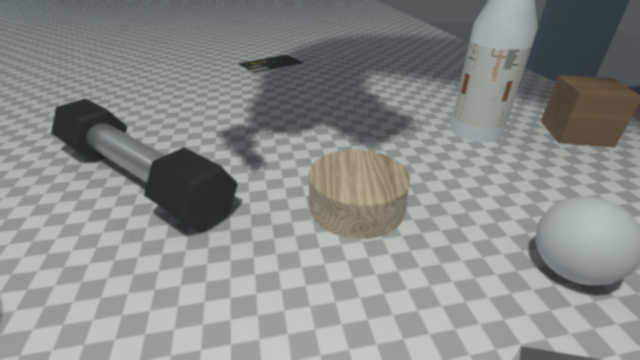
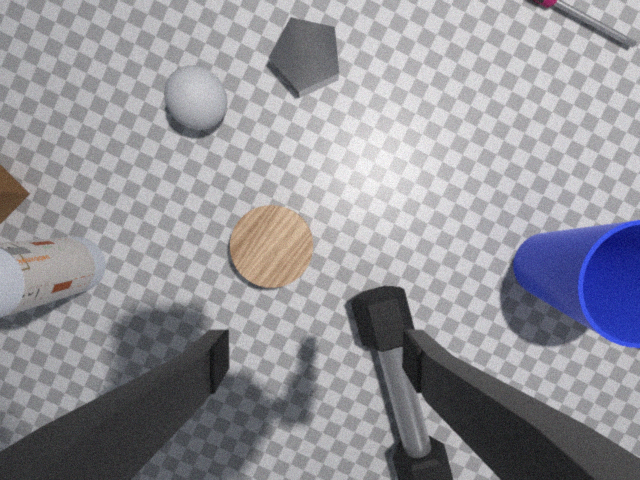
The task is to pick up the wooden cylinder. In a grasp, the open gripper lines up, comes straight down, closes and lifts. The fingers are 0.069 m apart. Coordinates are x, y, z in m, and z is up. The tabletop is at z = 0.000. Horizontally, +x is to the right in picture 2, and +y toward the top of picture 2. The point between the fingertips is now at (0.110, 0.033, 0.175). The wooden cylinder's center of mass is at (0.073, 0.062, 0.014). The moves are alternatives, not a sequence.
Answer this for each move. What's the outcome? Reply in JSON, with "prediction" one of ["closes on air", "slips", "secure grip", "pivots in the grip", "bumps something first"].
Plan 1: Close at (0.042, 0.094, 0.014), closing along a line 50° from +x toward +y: {"prediction": "closes on air"}
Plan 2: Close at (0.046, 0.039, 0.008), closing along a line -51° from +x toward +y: {"prediction": "slips"}
